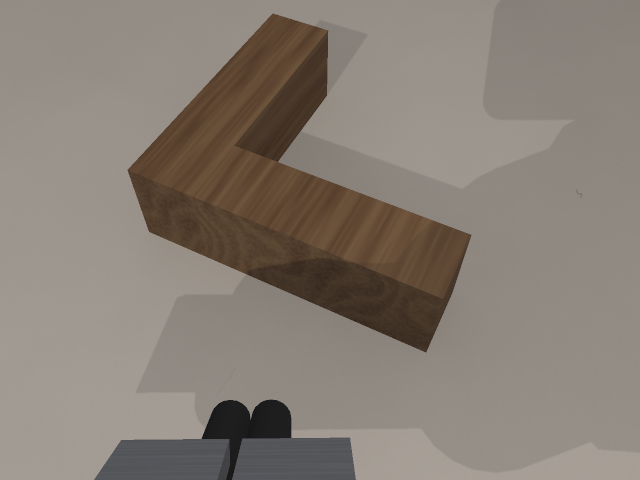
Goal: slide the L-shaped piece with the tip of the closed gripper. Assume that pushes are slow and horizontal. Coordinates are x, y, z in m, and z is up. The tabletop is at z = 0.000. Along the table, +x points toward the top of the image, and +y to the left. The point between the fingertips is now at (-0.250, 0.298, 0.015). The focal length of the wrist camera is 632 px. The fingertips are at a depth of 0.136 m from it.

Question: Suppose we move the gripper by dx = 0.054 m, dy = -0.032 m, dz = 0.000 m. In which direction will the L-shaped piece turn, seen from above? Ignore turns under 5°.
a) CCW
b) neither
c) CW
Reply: a

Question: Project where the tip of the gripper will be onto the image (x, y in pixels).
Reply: (386, 228)

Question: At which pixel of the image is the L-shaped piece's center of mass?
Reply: (278, 178)

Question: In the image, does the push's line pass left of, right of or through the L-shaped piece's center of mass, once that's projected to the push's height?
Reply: Right of it
